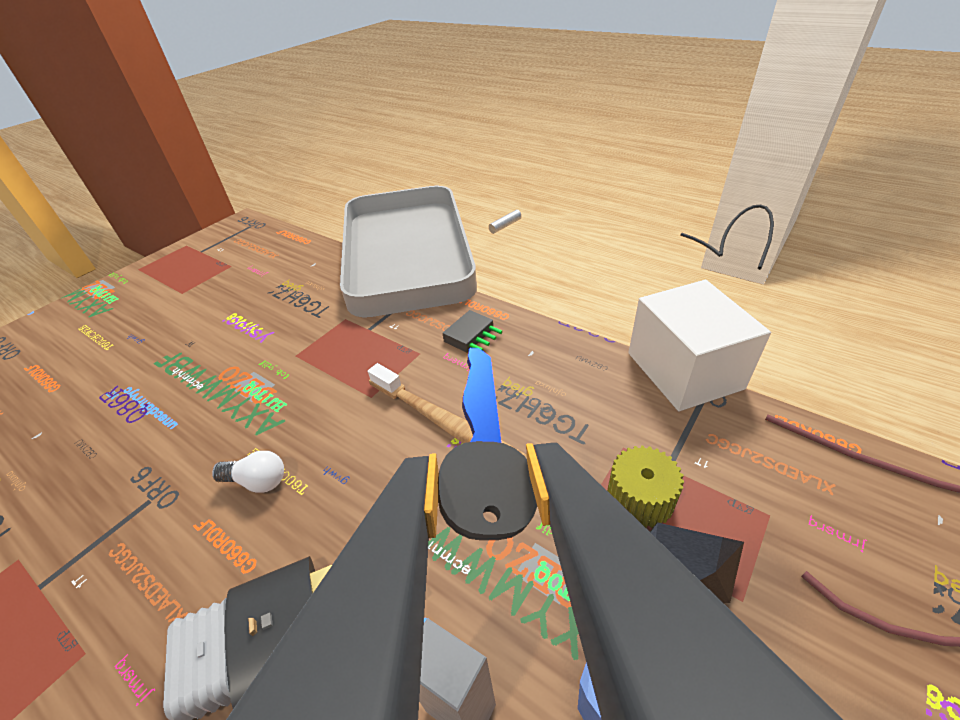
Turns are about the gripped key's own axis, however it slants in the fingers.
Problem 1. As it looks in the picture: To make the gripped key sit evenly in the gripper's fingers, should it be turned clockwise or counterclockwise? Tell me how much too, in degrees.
counterclockwise, 13°
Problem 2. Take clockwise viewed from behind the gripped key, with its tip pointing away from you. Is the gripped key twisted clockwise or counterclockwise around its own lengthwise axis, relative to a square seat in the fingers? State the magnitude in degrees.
clockwise, 13°
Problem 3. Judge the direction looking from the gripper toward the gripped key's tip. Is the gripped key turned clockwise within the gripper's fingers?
yes
